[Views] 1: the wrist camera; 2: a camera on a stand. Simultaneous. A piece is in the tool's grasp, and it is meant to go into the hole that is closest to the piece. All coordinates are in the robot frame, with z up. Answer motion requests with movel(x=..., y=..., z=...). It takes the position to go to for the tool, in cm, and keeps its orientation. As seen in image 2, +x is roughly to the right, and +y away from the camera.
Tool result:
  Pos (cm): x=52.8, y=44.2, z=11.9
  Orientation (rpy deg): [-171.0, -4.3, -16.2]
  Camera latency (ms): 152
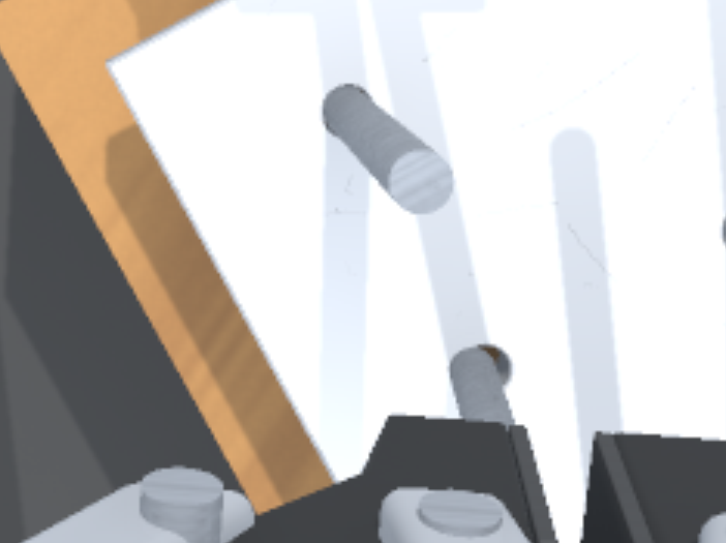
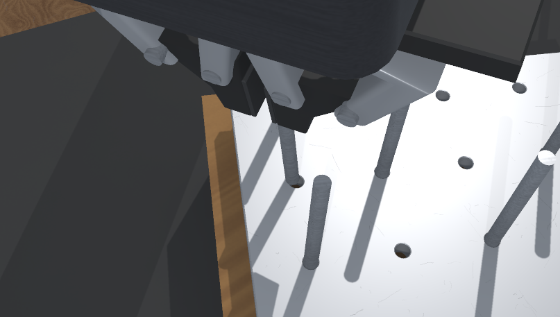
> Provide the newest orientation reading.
[-171.0, -4.3, -16.2]
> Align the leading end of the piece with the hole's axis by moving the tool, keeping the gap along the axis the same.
movel(x=52.9, y=44.2, z=11.9)
